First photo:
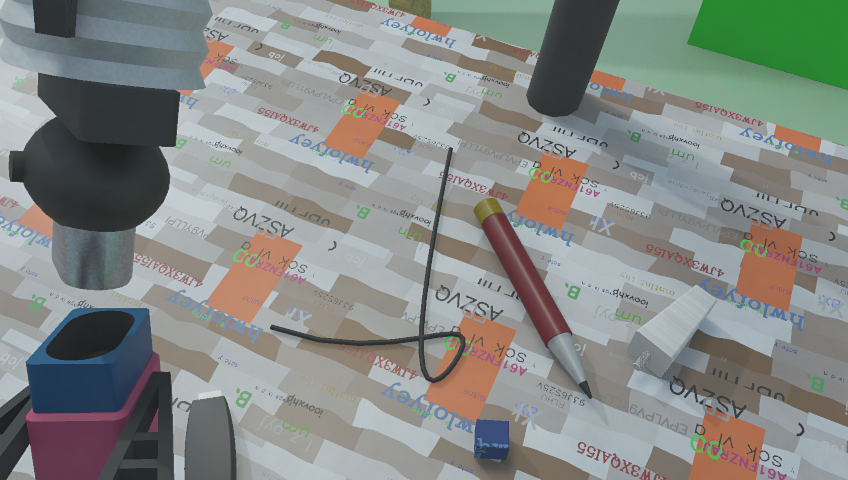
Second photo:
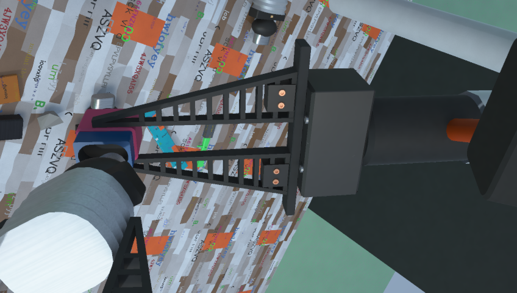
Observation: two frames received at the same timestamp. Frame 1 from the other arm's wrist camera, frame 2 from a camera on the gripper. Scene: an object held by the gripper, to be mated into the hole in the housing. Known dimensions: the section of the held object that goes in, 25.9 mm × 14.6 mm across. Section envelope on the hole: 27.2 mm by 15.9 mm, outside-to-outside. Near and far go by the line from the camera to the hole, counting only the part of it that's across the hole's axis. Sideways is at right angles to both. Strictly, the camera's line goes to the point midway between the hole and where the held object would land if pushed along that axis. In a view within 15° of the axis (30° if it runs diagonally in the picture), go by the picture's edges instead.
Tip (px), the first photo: (91, 270)
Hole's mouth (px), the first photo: (92, 333)
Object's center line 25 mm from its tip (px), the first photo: (97, 161)
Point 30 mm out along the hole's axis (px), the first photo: (78, 211)
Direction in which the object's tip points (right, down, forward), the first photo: [-0.17, 0.95, 0.26]
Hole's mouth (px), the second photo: (103, 156)
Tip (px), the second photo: (103, 169)
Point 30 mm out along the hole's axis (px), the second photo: (92, 187)
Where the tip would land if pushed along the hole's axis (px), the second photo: (109, 152)
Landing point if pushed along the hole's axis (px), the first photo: (98, 340)
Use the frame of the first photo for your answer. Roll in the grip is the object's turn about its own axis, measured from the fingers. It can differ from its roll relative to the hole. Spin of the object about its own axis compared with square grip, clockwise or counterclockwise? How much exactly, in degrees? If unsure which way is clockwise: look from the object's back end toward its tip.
29° counterclockwise
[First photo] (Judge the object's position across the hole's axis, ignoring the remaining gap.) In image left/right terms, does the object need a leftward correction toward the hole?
Yes
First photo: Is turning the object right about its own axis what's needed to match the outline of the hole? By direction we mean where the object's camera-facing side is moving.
No
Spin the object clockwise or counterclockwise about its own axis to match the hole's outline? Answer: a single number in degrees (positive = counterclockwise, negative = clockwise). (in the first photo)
-29
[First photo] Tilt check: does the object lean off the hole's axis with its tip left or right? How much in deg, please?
8° left
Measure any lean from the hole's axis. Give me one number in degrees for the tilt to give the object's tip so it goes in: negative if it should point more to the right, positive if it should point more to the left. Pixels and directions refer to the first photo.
-8°
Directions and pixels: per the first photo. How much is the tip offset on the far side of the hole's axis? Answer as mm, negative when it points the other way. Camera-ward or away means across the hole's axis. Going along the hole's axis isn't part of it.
-4.3
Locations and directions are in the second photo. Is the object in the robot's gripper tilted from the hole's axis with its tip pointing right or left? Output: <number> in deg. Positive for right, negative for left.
5
